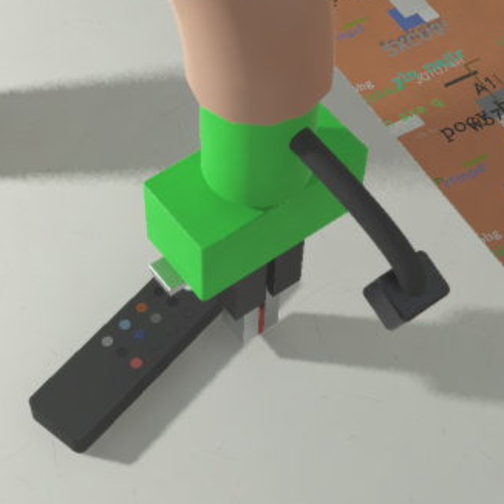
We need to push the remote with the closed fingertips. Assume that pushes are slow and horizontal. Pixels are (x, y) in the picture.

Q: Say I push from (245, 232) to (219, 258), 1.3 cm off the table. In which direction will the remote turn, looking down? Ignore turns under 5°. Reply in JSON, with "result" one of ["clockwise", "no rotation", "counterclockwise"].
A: {"result": "no rotation"}
